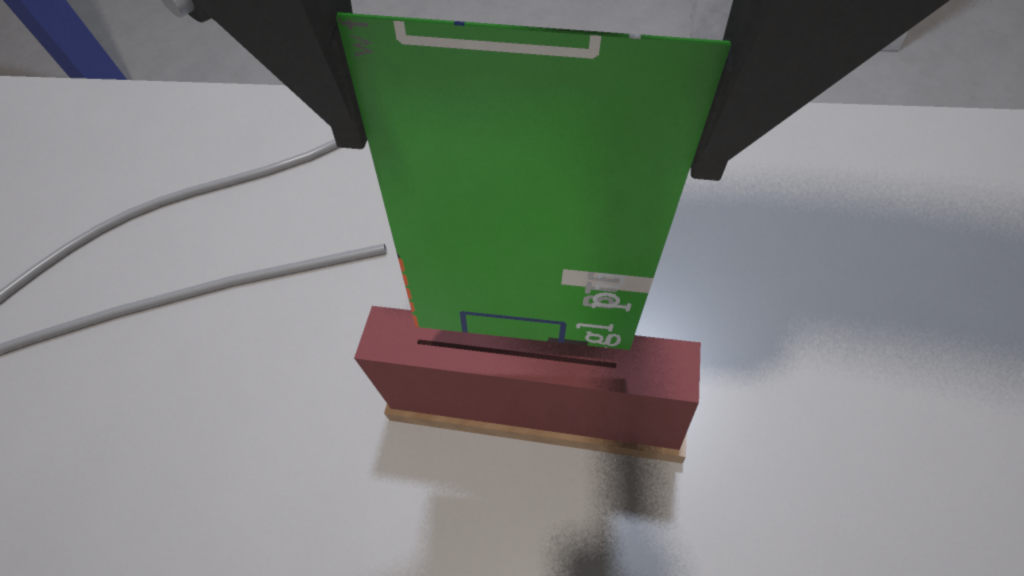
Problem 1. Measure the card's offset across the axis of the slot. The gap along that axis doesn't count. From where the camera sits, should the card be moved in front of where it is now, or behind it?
behind
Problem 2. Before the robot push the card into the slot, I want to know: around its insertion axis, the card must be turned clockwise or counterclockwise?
Clockwise
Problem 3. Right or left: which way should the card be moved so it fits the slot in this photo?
left
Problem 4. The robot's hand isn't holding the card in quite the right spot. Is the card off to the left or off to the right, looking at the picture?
It's off to the right.
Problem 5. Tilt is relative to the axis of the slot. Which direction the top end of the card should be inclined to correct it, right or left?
It should be inclined to the left.
